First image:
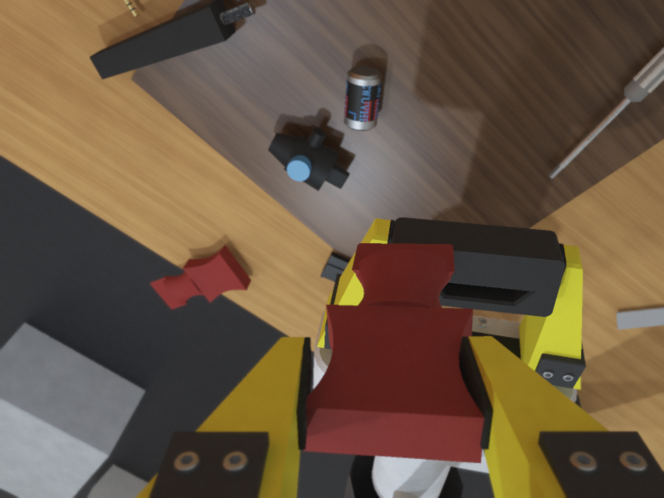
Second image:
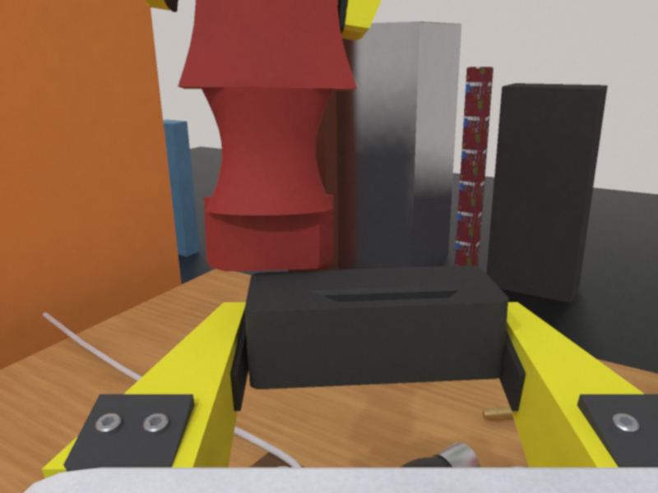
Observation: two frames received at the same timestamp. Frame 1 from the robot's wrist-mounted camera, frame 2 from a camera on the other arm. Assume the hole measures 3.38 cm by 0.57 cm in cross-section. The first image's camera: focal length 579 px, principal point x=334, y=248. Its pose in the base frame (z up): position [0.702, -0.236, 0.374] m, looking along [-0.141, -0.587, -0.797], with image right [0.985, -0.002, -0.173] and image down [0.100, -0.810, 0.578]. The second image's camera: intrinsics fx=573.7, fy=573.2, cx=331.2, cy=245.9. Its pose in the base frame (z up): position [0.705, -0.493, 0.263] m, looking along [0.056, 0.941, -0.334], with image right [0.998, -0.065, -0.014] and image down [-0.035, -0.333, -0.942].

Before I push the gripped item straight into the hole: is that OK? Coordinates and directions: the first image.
No. Tilt the gripped item's rear end 3.9 degrees away from the camera, pivoting on its tip. Roll it 4.8 degrees clockwise, as seen from its rear end. Shift the gripped item 26.7 mm right and 19.2 mm away from the camera. Then slide it straight in.
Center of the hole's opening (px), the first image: x=480, y=294
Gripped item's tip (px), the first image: x=404, y=249
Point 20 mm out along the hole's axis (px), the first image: x=482, y=330
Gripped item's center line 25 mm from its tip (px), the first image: x=401, y=289
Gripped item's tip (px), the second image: x=271, y=267
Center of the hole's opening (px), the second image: x=391, y=293
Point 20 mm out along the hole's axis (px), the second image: x=392, y=209
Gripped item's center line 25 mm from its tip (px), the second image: x=269, y=169
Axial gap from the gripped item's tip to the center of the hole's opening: 1.5 mm
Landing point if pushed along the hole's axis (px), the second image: x=271, y=272
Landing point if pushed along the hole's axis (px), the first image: x=405, y=247
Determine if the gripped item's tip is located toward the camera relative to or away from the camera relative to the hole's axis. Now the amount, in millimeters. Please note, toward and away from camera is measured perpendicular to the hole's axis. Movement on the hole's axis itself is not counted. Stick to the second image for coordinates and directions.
15.3 mm away
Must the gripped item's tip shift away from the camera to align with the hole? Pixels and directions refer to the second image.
No
